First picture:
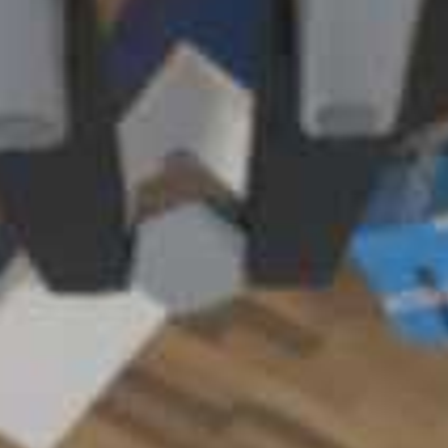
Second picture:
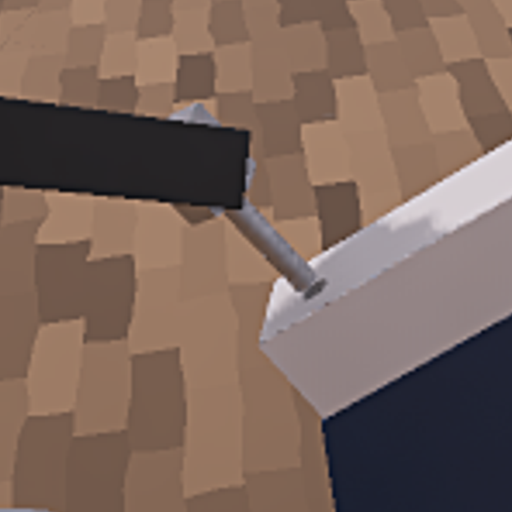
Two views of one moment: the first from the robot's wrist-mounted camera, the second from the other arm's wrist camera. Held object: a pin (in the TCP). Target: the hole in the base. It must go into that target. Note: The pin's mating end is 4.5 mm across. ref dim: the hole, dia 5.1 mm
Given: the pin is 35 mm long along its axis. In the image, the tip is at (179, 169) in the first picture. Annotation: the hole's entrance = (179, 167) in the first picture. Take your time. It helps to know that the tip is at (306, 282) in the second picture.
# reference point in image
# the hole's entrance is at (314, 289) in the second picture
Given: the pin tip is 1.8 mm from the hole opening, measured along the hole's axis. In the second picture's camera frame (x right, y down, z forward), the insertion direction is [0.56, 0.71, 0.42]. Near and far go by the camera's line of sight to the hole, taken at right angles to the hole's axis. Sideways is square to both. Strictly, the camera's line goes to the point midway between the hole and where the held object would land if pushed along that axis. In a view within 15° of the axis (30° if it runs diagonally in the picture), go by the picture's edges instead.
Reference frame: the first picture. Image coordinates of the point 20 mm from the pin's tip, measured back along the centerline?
(184, 216)
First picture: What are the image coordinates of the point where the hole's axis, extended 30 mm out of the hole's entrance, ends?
(180, 249)
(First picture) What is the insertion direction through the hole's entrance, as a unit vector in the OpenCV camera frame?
[0.01, -0.46, 0.89]
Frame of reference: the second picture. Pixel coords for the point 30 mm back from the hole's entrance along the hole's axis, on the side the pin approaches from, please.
(199, 155)
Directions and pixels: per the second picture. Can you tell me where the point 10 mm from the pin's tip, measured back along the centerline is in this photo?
(267, 240)
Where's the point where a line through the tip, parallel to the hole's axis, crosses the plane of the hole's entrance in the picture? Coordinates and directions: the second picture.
(313, 290)
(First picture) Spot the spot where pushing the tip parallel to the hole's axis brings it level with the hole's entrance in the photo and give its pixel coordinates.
(178, 165)
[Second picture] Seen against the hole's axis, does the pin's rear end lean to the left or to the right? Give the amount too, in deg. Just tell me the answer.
left, 2 degrees
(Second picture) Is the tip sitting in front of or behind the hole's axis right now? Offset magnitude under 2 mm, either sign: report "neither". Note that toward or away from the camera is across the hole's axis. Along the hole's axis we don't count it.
neither
